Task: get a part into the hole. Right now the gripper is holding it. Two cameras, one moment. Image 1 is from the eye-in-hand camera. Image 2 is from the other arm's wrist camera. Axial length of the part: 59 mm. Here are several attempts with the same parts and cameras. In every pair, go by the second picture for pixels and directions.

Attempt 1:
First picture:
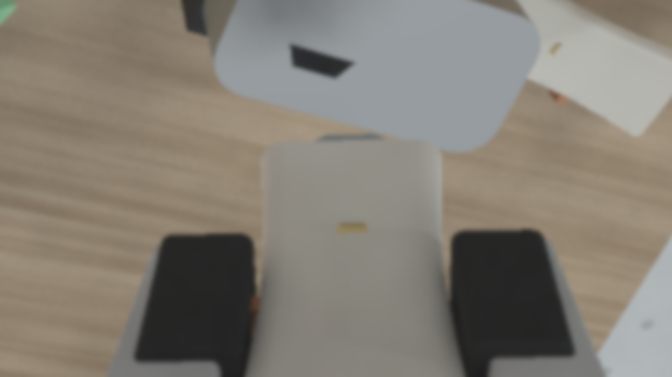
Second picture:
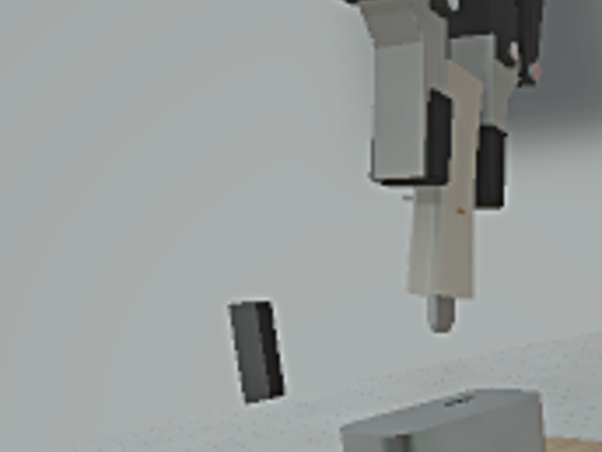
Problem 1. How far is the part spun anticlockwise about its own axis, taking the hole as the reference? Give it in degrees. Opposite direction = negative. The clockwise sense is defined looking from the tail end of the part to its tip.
24
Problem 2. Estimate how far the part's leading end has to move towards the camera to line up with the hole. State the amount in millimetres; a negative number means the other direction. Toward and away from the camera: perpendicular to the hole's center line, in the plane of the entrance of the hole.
0
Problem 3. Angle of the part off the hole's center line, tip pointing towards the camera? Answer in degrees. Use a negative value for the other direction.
7
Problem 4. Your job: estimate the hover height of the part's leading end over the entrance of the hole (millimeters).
16

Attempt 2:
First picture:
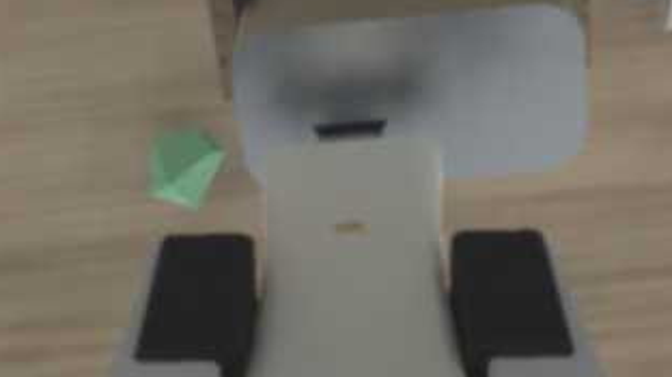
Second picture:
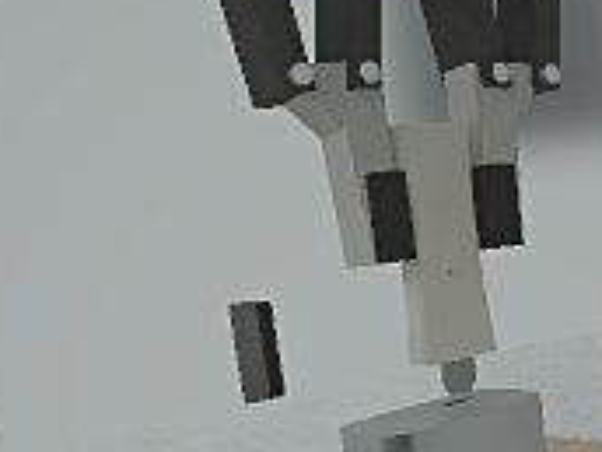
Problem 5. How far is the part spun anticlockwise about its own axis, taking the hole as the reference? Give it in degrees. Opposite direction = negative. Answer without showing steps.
0
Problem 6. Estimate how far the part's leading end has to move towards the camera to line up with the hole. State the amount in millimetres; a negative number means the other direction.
0
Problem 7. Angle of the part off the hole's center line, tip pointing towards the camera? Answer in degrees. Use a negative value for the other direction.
0
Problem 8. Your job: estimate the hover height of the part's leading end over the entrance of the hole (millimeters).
2

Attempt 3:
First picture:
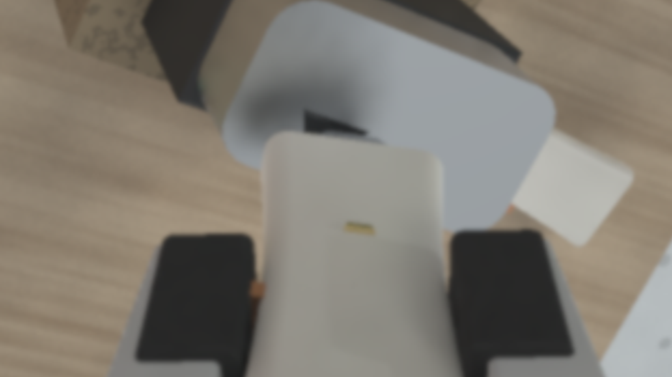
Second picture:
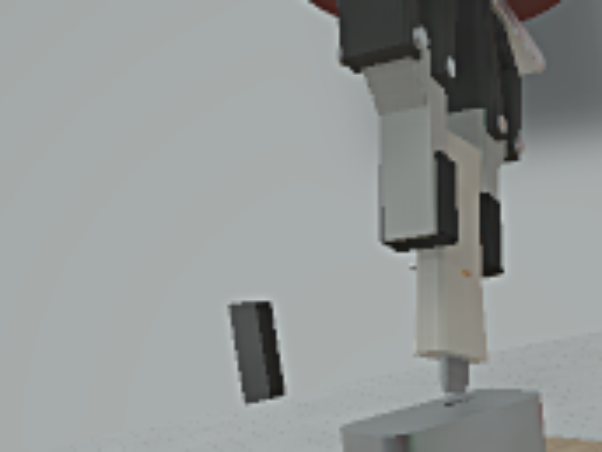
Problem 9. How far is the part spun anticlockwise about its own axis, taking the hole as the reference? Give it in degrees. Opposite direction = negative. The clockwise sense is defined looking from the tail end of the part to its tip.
19
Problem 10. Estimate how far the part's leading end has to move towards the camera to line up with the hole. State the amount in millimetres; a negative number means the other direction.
-2
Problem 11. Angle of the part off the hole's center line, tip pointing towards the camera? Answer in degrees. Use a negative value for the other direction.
17
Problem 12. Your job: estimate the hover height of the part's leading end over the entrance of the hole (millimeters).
2

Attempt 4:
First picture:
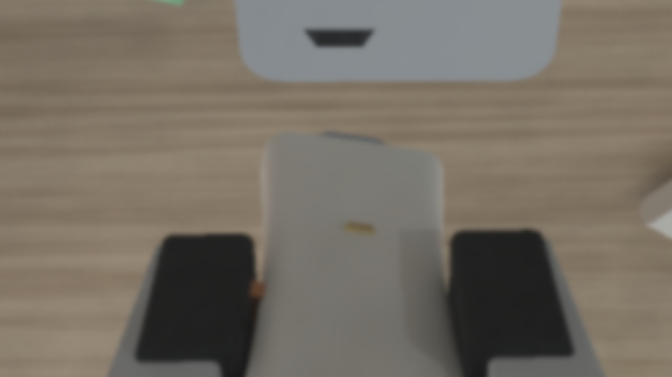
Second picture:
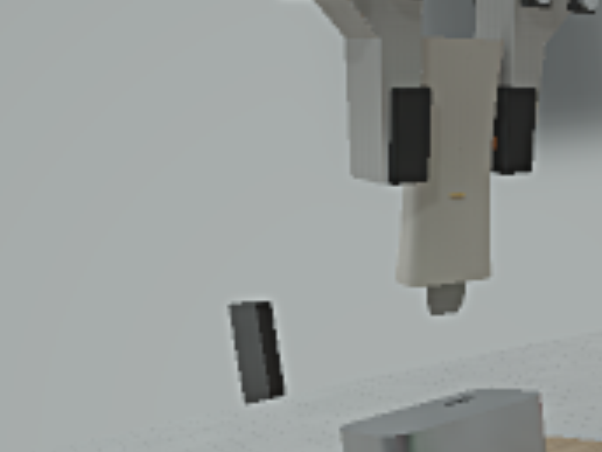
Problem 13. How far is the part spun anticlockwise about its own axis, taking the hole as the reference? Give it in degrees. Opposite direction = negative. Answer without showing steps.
-10
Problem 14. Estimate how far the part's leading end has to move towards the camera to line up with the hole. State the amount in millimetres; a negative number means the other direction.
-1
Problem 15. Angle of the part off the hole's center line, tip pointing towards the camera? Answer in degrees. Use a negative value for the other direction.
-14
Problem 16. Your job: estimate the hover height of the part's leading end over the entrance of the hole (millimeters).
20

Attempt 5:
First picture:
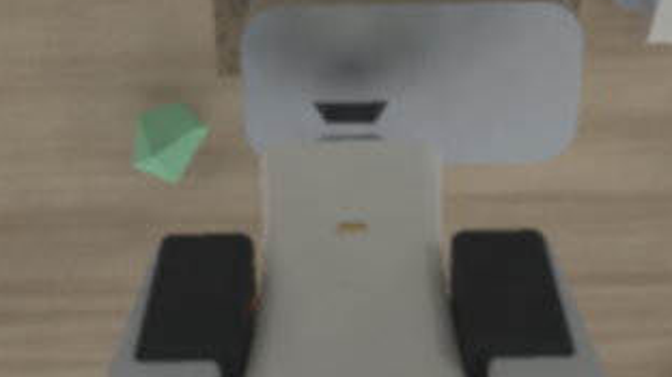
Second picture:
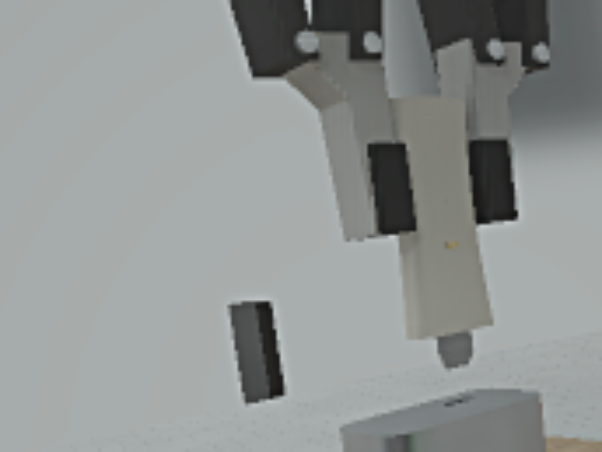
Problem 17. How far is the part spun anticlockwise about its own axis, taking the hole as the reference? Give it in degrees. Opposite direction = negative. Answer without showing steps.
0
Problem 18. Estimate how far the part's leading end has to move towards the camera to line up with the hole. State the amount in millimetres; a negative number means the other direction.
0
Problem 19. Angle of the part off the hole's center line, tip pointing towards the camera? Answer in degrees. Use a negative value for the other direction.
0
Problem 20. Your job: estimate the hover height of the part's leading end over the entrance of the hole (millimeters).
8
